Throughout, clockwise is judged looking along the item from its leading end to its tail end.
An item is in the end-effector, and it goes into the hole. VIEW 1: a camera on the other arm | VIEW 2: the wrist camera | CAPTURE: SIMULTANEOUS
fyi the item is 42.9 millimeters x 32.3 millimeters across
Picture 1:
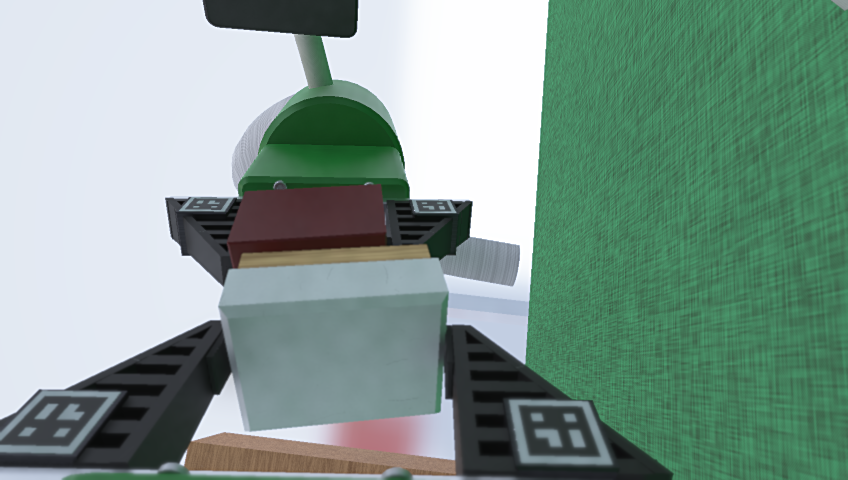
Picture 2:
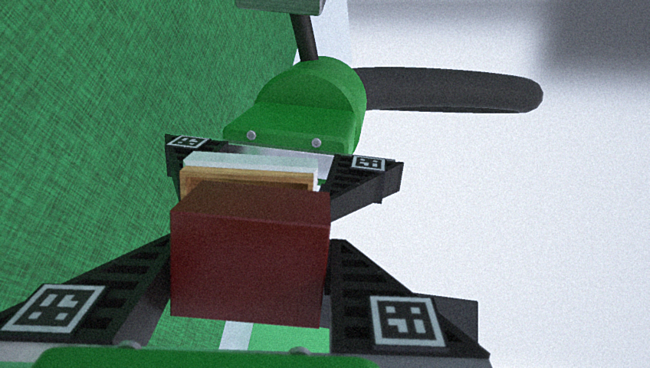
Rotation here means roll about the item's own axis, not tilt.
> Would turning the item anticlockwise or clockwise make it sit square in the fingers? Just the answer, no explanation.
clockwise
